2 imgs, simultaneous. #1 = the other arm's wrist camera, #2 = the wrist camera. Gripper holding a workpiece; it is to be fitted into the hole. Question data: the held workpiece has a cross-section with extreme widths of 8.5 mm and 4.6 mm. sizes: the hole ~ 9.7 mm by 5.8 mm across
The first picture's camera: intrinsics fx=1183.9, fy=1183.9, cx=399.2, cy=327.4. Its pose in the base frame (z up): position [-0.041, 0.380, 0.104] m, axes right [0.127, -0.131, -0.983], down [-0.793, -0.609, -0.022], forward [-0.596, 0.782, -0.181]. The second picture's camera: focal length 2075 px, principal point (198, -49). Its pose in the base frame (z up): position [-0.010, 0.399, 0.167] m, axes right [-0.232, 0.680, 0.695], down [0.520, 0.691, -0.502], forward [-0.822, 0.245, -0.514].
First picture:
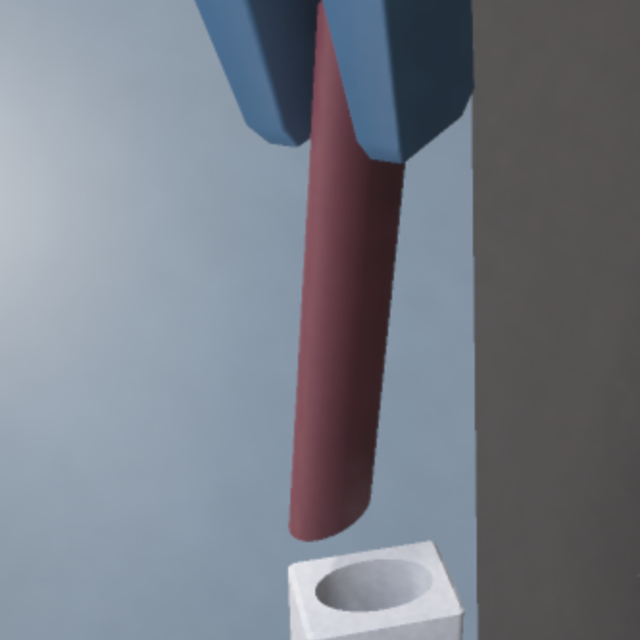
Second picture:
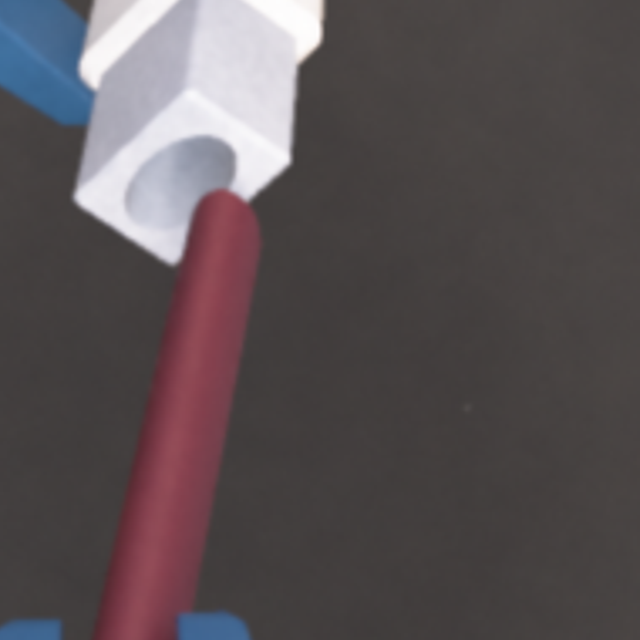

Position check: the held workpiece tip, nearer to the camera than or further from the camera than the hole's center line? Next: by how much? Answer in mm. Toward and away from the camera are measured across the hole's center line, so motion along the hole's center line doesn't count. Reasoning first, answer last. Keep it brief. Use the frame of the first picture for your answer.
The first picture: tip at (330, 514), hole at (374, 584)
The second picture: tip at (225, 234), hole at (180, 183)
Let g be the gap along the axis, d the offset away from the first picture's camera, and s the offset to the right in the first picture
s ≈ -3.5 mm
In the first picture it looks 5.3 mm out along the axis: 0.73 g + 0.68 d + 0.02 s = 5.3
In the second picture it looks 3.2 mm across the axis (right is positive): 0.71 d - 0.71 s = 3.2
Solving: g = 6.4 mm, d = 1.0 mm
=> 1.0 mm further

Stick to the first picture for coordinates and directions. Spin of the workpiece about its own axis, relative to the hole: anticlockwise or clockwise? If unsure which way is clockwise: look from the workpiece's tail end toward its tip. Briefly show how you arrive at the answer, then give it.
Across its tip, its midline runs from (312, 504) to (348, 525)
Matched to the hole, that would run from (325, 499) to (335, 530)
So it's rolled about 39° anticlockwise
=> Anticlockwise

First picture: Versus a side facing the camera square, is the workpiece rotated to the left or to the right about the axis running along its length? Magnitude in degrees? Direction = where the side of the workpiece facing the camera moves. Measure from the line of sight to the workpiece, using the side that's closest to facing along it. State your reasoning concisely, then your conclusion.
Across its tip, its midline runs from (312, 504) to (348, 525)
Square to the camera, that would run from (306, 513) to (353, 516)
So it's rolled about 36° to the left
=> 36 degrees left

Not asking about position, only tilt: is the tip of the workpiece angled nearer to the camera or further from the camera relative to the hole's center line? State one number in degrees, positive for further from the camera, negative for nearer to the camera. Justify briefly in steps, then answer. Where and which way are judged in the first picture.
Tip at (330, 514)
30 mm back along its center line: (358, 160)
If it were straight, that would be at (324, 155)
The difference has a component of 4.0 px nearer to the camera
At about 6.05 px/mm, that's 4.0 / 6.05 = 0.7 mm
Its tail end leans asin(0.7 / 30) = 1° that way, so its tip points further from the camera
=> 1

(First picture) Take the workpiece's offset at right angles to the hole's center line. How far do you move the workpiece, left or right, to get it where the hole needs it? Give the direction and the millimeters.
3.5 mm right

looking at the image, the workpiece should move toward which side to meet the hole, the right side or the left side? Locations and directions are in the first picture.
the right side

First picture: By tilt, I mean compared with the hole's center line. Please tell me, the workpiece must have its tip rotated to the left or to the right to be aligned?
To the right.

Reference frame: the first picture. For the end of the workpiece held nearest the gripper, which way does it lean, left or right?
right
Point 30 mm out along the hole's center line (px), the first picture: (377, 249)
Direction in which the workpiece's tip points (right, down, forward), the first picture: [-0.09, 0.84, 0.53]
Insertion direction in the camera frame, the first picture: [-0.02, 0.86, 0.51]
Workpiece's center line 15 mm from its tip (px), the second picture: (187, 413)
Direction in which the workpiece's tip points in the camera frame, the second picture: [0.15, -0.57, 0.81]
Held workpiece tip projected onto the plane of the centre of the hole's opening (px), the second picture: (232, 170)
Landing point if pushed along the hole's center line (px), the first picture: (331, 575)

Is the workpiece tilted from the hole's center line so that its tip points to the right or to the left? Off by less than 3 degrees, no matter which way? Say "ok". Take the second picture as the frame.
Right

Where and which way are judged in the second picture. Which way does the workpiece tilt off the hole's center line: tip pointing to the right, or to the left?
Right
